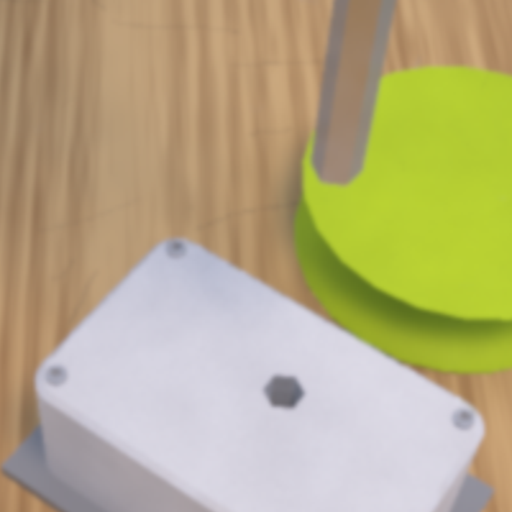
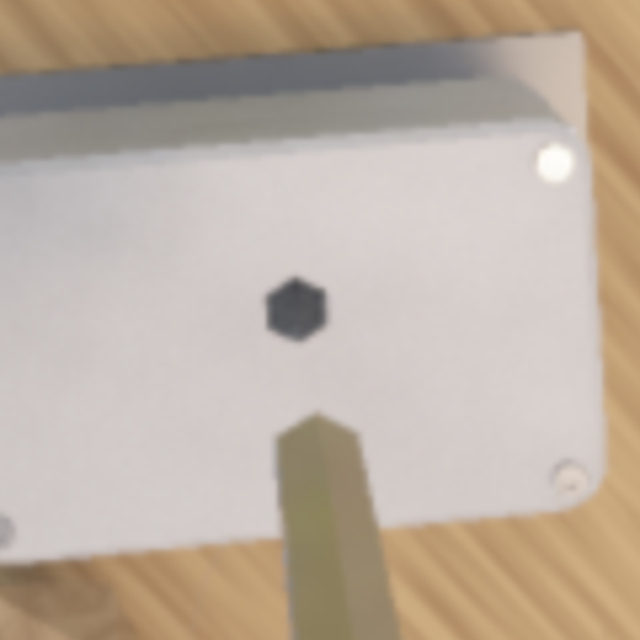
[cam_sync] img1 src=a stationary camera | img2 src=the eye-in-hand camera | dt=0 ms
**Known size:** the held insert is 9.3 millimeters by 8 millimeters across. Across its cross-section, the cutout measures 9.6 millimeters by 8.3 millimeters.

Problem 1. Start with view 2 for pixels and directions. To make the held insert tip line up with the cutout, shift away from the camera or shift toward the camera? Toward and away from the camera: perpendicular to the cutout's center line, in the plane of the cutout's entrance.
away
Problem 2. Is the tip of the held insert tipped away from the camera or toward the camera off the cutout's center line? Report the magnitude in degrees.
3 deg toward
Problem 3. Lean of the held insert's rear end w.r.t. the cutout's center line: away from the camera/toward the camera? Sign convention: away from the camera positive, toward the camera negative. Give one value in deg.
3
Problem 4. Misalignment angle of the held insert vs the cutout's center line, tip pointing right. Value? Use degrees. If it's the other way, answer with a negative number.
-1
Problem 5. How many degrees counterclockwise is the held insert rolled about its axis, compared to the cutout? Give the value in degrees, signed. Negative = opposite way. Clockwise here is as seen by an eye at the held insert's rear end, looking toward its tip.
-4
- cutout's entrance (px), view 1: (283, 391)
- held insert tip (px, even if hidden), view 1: (336, 169)
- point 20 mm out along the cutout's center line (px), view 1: (292, 340)
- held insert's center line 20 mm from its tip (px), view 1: (349, 91)
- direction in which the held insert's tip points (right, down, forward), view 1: [-0.02, 0.51, 0.86]
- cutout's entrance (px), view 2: (296, 310)
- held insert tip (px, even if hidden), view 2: (316, 453)
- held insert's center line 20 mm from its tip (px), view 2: (331, 547)
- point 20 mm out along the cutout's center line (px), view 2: (301, 356)
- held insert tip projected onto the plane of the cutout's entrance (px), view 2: (296, 269)
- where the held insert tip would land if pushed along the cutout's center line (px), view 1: (299, 375)
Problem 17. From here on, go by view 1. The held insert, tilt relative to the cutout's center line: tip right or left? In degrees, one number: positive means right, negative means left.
0
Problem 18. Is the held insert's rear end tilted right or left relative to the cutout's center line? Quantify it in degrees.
0 deg
